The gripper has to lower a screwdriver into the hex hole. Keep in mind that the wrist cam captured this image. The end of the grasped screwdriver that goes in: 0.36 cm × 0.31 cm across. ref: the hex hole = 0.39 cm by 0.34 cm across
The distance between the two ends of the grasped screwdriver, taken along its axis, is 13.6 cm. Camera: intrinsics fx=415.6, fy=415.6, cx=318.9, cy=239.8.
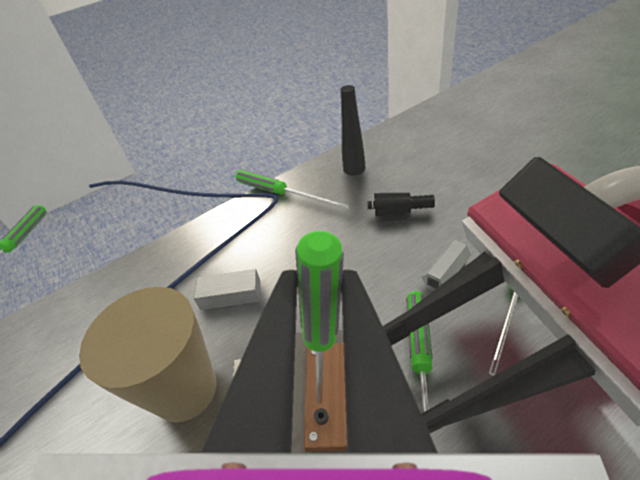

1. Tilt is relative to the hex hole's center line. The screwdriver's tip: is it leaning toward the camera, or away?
away
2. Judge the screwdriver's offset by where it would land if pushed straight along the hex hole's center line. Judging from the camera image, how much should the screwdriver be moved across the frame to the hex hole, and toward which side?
1.7 mm toward the left
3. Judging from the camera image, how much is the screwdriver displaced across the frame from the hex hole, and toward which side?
1.7 mm toward the right
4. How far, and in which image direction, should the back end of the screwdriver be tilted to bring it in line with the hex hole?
5.8° to the left
